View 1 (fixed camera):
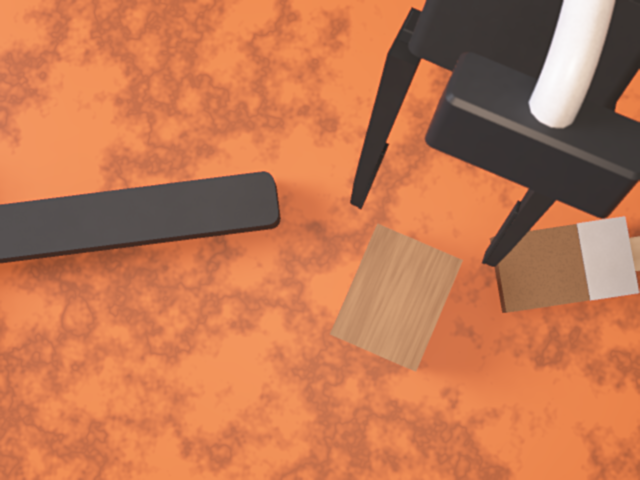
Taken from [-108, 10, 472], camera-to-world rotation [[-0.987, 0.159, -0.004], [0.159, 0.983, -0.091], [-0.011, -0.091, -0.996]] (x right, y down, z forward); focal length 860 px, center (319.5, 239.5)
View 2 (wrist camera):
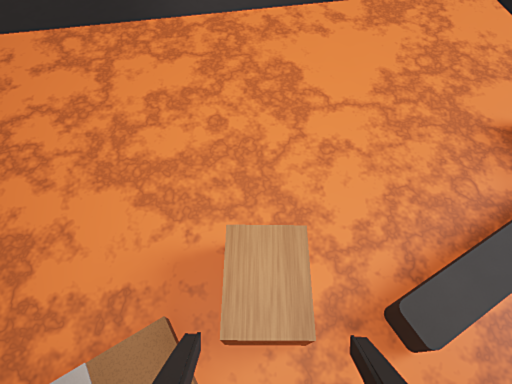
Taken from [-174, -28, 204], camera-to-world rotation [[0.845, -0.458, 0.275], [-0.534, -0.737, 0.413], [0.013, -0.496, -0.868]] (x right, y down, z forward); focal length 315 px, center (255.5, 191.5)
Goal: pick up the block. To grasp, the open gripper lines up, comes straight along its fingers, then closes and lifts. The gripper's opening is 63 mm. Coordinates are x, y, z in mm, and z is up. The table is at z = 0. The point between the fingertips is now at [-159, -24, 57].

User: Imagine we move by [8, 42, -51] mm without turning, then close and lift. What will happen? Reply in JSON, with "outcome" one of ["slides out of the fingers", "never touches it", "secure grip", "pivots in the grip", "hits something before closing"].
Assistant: {"outcome": "hits something before closing"}
